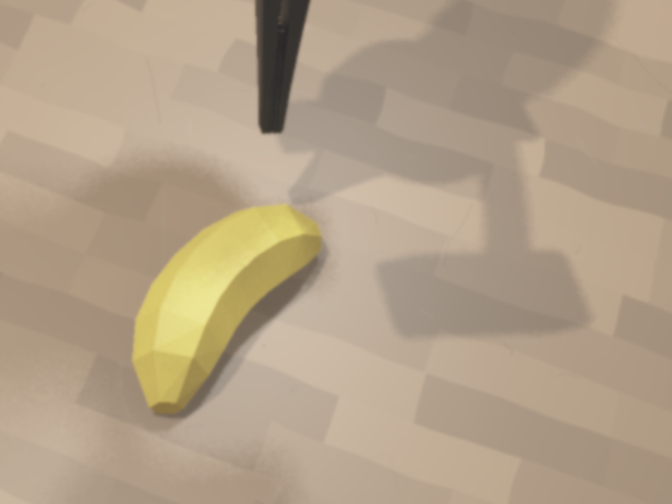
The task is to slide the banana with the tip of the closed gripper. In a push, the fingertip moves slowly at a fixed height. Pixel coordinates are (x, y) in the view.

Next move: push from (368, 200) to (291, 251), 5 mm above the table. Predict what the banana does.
It slides along with almost no turn.
